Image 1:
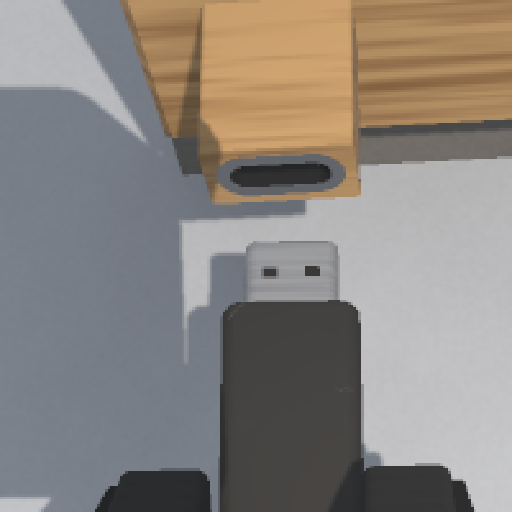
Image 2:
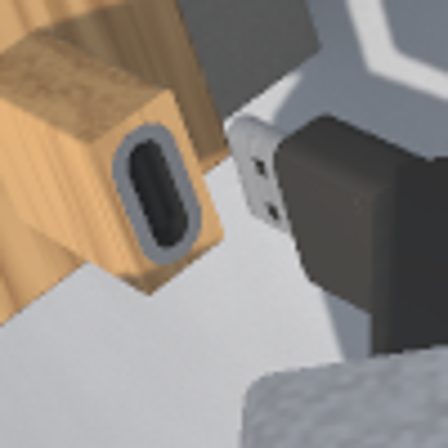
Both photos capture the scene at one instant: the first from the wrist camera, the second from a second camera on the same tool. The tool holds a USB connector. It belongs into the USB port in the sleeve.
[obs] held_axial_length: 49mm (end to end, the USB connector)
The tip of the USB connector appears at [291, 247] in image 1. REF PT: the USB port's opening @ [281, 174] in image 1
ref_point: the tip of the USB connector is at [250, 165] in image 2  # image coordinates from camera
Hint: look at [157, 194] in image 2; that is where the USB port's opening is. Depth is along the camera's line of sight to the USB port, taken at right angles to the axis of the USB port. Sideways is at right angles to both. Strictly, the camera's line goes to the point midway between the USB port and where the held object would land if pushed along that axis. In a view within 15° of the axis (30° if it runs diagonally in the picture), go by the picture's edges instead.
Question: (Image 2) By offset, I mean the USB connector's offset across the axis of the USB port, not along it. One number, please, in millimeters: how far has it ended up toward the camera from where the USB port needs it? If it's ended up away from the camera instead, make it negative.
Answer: -2.8 mm

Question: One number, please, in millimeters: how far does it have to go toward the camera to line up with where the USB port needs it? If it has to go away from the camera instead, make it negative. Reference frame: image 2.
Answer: +2.8 mm

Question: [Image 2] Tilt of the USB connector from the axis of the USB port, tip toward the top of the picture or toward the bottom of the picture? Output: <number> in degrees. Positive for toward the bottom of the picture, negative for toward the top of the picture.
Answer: 0

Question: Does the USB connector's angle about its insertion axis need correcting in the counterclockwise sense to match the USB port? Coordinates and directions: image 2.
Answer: Yes.

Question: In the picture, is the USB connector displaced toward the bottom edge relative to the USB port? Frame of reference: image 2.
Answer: No

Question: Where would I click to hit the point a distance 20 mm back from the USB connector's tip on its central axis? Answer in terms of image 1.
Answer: [291, 450]

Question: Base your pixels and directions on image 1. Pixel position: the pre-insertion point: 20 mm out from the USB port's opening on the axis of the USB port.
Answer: [280, 380]

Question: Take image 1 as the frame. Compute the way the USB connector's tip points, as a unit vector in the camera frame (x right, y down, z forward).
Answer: [-0.03, -0.94, 0.33]

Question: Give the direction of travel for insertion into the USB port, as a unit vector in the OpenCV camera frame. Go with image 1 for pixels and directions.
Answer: [-0.03, -0.94, 0.33]

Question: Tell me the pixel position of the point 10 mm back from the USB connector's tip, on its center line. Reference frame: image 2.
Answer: [346, 213]

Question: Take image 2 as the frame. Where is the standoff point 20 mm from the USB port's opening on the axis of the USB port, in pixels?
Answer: [350, 297]

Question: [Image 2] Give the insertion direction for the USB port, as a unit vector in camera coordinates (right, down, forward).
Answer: [-0.66, -0.21, 0.73]

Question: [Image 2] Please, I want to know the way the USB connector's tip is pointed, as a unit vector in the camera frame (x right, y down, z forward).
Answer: [-0.66, -0.21, 0.73]

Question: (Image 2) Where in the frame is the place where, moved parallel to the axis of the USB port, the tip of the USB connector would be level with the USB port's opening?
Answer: [215, 147]

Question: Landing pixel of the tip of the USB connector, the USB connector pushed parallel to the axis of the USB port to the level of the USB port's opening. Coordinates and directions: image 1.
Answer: [291, 211]

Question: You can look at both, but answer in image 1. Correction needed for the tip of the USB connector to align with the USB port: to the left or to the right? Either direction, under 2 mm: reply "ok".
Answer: ok

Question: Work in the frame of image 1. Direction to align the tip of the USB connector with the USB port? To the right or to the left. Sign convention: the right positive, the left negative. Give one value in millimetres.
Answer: -1.0
